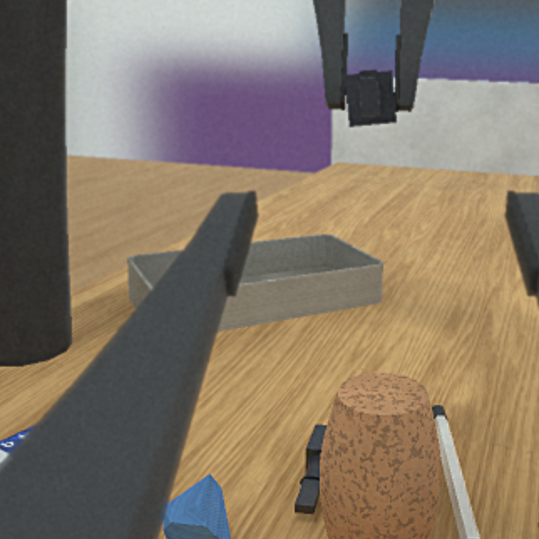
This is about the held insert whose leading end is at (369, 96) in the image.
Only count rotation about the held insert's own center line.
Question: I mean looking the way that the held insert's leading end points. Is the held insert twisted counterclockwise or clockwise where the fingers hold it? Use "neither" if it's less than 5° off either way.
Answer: clockwise

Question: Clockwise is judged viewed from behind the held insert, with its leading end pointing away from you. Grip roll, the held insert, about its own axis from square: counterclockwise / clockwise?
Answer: clockwise
